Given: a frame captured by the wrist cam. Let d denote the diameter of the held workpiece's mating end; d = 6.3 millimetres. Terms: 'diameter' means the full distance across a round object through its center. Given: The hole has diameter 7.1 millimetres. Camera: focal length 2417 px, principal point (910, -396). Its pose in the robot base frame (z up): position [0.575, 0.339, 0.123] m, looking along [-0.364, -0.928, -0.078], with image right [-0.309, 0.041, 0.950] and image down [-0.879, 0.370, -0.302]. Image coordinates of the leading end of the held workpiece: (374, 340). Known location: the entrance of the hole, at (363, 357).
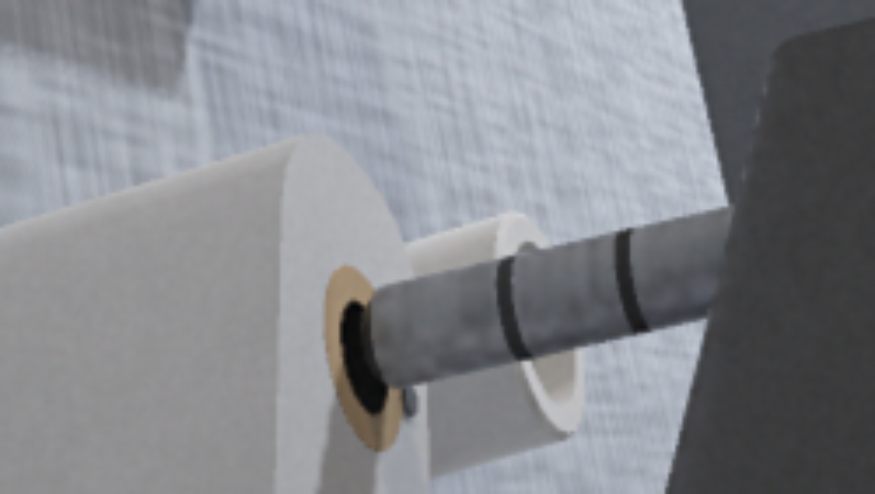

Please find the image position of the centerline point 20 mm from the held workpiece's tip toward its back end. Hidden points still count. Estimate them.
(684, 269)

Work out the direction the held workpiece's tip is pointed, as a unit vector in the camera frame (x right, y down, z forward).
[-0.97, 0.24, 0.06]

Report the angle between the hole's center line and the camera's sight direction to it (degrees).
69°

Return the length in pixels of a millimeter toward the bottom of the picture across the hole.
16.7

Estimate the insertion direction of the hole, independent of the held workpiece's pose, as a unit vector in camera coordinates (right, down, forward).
[-0.95, 0.30, 0.08]

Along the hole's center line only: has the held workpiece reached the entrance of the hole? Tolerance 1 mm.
Yes

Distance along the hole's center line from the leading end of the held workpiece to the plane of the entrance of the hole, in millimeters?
0.3 mm

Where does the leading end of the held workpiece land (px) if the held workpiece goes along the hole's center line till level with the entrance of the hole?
(369, 342)

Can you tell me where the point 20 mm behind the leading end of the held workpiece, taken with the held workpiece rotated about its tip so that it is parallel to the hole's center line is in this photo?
(677, 250)

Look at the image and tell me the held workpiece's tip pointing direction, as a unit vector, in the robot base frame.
[0.07, -0.01, -1.00]

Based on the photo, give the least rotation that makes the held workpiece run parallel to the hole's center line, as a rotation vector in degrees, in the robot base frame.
[1, 4, 0]

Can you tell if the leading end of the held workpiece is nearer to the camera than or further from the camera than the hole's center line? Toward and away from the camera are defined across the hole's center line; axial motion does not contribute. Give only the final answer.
Further

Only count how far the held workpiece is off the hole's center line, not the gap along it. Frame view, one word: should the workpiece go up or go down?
down

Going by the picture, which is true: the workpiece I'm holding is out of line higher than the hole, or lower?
higher

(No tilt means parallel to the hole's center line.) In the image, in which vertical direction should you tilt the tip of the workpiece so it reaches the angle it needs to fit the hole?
Down

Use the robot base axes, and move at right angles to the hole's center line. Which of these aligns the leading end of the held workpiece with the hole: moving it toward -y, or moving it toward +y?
+y
